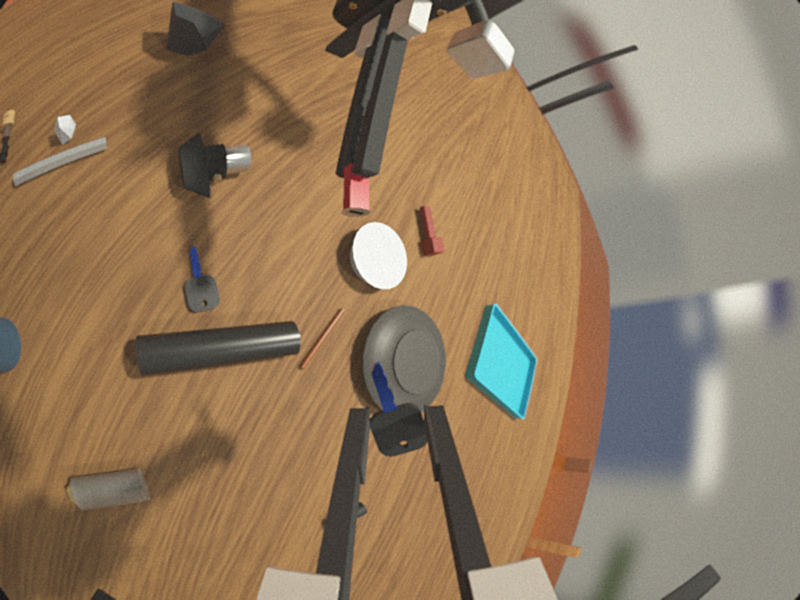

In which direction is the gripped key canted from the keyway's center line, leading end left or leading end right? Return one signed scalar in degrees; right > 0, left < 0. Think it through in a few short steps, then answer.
Leading end at (376, 363)
30 mm back along its center line: (398, 427)
If it were straight, that would be at (380, 436)
The difference has a component of 19.3 px right
At about 2.47 px/mm, that's 19.3 / 2.47 = 7.8 mm
Its rear end leans asin(7.8 / 30) = 15° that way, so its leading end points left
Answer: -15
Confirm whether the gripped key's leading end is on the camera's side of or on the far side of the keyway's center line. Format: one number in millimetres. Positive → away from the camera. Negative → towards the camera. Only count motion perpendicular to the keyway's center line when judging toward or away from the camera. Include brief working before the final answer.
Leading end at (376, 363), keyway at (355, 212)
Gap along the axis ≈ 63.1 mm
Pushed straight in, it lands at (373, 203)
Its miss has a component of 8.4 px towards the camera
Scale that way ≈ 0.84 px/mm
Offset = 8.4 / 0.84 = 10.0 mm
Answer: -10.0
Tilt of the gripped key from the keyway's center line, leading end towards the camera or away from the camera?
Towards
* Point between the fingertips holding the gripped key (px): (396, 414)
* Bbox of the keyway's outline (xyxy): [346, 209, 365, 214]
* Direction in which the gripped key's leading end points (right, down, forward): [-0.27, -0.95, -0.13]
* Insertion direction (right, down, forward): [-0.03, -1.00, 0.07]
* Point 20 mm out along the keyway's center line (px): (356, 257)
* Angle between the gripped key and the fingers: 86°
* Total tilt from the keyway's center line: 18°
